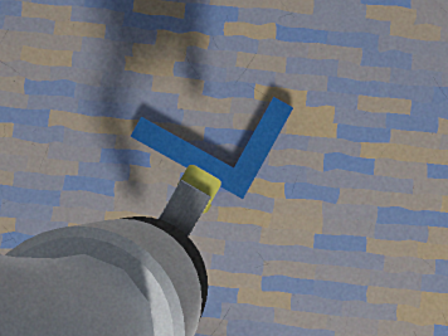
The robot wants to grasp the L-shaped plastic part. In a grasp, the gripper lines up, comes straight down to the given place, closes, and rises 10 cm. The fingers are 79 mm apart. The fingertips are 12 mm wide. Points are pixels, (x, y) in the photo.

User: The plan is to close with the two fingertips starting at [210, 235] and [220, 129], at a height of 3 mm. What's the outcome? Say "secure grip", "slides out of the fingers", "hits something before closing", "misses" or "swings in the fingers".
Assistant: secure grip
